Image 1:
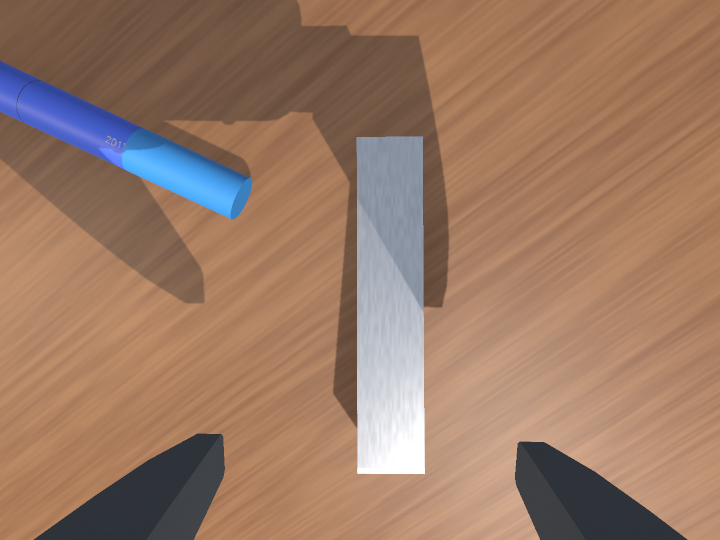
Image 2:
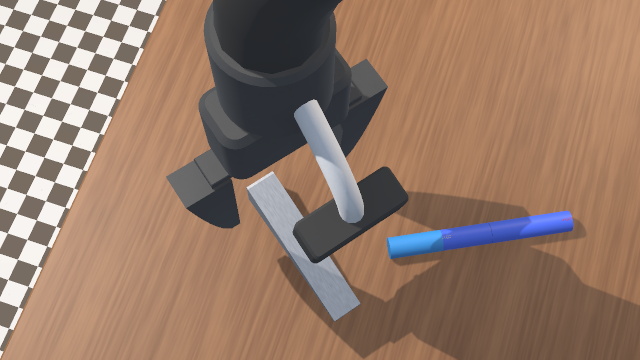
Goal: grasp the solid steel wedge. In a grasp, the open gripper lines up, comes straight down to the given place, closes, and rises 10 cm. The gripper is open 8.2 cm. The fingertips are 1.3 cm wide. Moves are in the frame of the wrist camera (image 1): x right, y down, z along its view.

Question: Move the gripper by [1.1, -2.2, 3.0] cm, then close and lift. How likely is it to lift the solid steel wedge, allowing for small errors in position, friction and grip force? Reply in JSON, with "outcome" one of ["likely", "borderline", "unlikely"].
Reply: {"outcome": "borderline"}
